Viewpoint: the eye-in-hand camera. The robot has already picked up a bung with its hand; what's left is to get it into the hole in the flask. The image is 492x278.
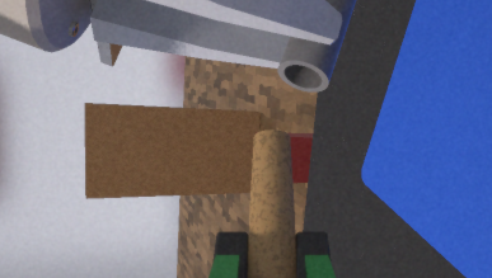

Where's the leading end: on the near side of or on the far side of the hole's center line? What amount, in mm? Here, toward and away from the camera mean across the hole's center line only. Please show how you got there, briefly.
Leading end at (272, 137), hole at (302, 77)
Gap along the axis ≈ 27.5 mm
Pushed straight in, it lands at (300, 58)
Its miss has a component of 17.2 px to the near side
Scale that way ≈ 1.72 px/mm
Offset = 17.2 / 1.72 = 10.0 mm
Answer: 10.0 mm to the near side
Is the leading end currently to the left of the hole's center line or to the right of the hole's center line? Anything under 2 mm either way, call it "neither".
Left
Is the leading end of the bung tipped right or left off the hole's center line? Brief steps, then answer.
Leading end at (272, 137)
30 mm back along its center line: (272, 242)
If it were straight, that would be at (236, 236)
The difference has a component of 35.9 px right
At about 3.79 px/mm, that's 35.9 / 3.79 = 9.5 mm
Its back end leans asin(9.5 / 30) = 18° that way, so its leading end points left
Answer: Left
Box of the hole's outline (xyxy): [284, 64, 322, 88]
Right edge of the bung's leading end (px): (289, 137)
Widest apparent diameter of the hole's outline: 40 px
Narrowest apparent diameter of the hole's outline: 21 px
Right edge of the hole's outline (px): (321, 83)
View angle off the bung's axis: 67 degrees
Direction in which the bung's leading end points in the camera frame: [0.00, -0.95, 0.31]
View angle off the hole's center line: 59 degrees
